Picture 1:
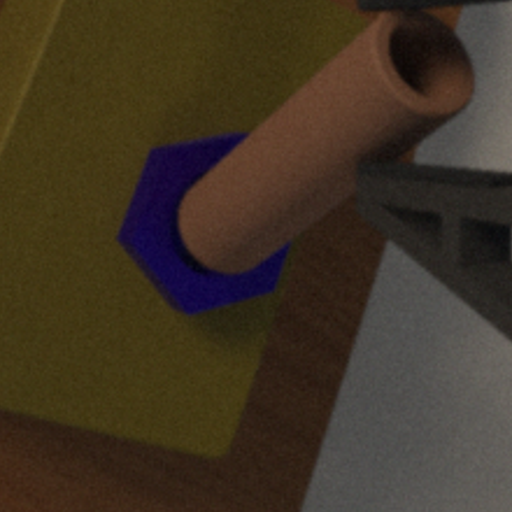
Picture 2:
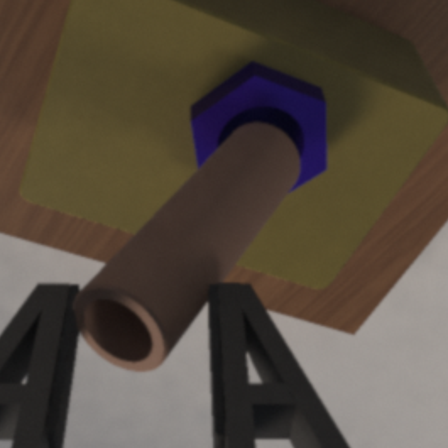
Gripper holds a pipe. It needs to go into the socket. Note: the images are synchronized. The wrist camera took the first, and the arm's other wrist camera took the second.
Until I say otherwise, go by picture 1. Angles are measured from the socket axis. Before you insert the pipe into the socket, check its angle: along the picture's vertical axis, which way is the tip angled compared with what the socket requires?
Down
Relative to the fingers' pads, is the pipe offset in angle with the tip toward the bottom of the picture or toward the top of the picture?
down
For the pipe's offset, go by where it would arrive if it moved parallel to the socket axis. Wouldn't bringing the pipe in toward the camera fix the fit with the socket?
No
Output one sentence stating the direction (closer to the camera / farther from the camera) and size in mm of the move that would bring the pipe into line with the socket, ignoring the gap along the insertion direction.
Move it 1.0 mm farther from the camera.
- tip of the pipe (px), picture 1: (226,225)
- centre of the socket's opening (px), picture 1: (221,222)
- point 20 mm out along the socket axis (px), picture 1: (279,234)
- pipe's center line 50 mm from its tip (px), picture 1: (395,84)
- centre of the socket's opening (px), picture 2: (260,146)
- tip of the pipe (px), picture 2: (261,161)
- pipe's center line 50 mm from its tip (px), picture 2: (141,302)
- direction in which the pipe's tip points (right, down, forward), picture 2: [0.45, -0.59, 0.68]
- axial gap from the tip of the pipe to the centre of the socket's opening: 3.8 mm
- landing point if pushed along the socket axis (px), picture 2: (260,150)
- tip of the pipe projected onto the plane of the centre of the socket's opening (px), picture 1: (215,223)
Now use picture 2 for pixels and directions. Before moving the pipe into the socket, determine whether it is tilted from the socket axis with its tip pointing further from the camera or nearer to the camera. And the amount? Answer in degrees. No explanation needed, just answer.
further, 10 degrees
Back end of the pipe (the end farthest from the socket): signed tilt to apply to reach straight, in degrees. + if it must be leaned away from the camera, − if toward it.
10°
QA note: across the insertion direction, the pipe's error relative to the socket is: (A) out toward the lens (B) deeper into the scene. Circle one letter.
B
